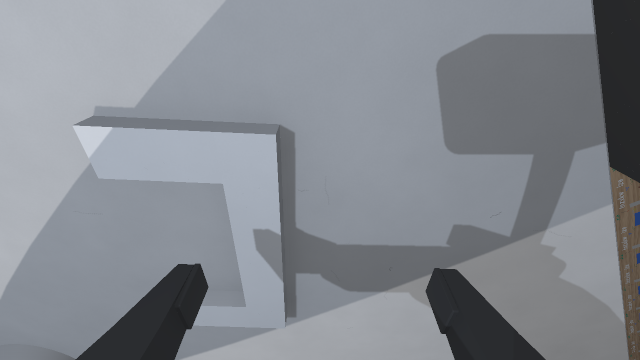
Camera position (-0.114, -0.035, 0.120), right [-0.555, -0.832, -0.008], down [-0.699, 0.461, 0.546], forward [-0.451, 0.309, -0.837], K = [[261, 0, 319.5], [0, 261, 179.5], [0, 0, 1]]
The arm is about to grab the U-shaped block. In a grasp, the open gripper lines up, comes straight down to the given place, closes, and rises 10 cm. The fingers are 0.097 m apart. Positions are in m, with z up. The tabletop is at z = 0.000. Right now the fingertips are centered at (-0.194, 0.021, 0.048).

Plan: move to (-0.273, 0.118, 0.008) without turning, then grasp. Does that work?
No

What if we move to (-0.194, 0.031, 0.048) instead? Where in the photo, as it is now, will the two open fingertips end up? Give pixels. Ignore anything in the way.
(189, 283) and (407, 287)

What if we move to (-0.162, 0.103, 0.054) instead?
(23, 311) and (235, 314)

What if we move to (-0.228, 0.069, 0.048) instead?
(190, 339) and (367, 342)

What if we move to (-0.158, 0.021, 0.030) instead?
(158, 194) and (384, 198)

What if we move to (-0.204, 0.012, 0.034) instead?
(244, 255) and (443, 259)

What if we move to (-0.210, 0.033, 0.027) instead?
(226, 265) and (404, 268)

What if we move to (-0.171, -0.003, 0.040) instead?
(212, 204) and (459, 209)

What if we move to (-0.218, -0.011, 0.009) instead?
(302, 219) and (473, 222)
